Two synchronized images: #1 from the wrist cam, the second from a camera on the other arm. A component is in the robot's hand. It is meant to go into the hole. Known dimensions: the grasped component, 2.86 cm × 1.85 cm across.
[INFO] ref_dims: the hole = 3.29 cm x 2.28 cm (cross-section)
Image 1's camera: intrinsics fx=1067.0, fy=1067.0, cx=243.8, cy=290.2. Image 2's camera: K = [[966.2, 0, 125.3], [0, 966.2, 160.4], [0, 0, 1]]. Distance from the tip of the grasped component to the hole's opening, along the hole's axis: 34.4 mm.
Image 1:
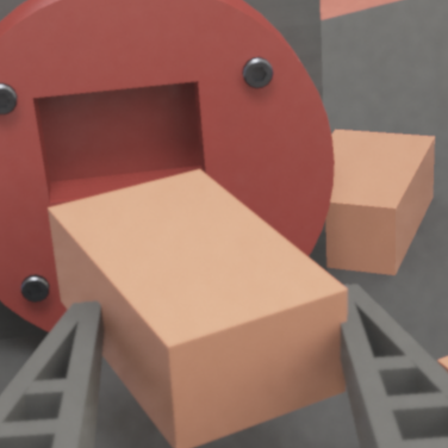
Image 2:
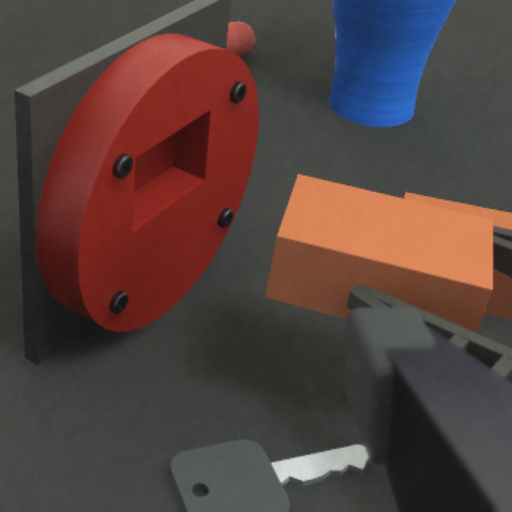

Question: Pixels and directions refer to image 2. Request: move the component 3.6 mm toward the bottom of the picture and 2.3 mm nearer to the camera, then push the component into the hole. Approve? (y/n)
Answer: No. That move goes the wrong way. Swing the component's rear end 10° toward the bottom of the picture and 18° nearer to the camera, pivoting on its tip. Shift the component 3.6 mm toward the top of the picture and 2.3 mm nearer to the camera. Then guide it straight in.

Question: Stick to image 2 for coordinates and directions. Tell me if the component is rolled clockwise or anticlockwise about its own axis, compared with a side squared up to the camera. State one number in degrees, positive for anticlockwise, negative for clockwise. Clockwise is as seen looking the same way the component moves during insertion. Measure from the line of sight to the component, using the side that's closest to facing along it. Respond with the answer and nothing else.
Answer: 35
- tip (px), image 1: [130, 234]
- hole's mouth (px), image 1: [122, 143]
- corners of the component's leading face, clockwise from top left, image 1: [47, 207], [199, 169], [205, 258], [60, 300]
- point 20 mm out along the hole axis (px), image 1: [126, 181]
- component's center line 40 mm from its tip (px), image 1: [236, 343]
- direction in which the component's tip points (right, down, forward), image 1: [-0.48, -0.45, 0.76]
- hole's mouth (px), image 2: [172, 169]
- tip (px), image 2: [282, 233]
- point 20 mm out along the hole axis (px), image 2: [235, 197]
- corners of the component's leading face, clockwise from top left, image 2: [298, 174], [286, 232], [265, 297], [277, 235]
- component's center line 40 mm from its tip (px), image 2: [446, 275]
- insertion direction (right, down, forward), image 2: [-0.78, -0.35, 0.52]
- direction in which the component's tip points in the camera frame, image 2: [-0.95, -0.23, 0.23]
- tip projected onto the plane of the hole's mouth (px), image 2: [170, 184]
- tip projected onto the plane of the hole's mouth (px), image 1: [122, 162]

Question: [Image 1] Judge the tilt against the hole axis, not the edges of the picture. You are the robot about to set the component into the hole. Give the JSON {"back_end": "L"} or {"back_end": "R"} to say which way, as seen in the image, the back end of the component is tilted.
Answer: {"back_end": "R"}

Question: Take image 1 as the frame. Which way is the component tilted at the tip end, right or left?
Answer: Left
